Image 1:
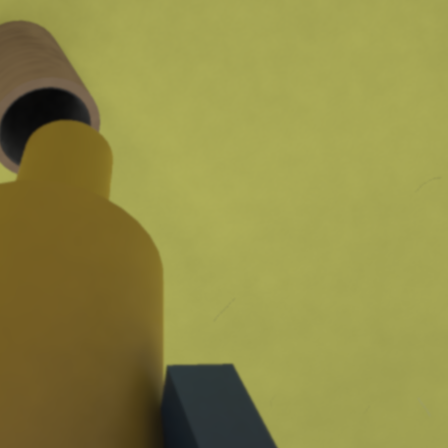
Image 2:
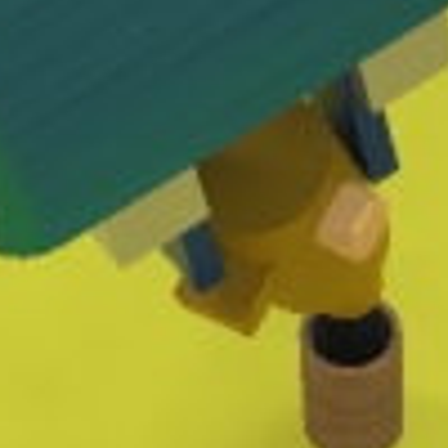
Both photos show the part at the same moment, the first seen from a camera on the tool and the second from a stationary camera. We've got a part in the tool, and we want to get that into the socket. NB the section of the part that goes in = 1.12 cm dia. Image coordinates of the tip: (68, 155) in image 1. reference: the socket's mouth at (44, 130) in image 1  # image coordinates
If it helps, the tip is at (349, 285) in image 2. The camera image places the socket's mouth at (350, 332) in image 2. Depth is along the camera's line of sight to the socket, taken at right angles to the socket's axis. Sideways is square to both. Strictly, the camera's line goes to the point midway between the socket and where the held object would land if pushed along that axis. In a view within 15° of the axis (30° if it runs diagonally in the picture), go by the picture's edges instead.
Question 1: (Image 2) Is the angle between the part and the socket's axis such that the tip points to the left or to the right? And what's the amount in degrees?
right, 13.8°
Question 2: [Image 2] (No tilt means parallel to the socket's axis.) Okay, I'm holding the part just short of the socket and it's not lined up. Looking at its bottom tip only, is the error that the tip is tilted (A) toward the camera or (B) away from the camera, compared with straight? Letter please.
B
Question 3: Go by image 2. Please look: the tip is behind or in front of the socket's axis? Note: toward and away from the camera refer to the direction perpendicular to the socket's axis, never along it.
behind
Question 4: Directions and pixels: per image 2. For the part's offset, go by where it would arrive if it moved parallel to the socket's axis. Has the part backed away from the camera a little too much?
Yes
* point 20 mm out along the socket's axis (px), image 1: (80, 211)
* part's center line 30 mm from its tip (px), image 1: (29, 349)
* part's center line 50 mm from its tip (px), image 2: (260, 169)
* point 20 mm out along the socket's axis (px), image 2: (347, 256)
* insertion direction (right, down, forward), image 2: [-0.03, 0.51, 0.86]
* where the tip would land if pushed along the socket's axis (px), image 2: (350, 323)
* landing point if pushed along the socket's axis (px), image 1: (52, 120)
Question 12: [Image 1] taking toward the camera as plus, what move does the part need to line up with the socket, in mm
-1.0 mm
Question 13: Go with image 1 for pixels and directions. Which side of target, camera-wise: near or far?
Near.
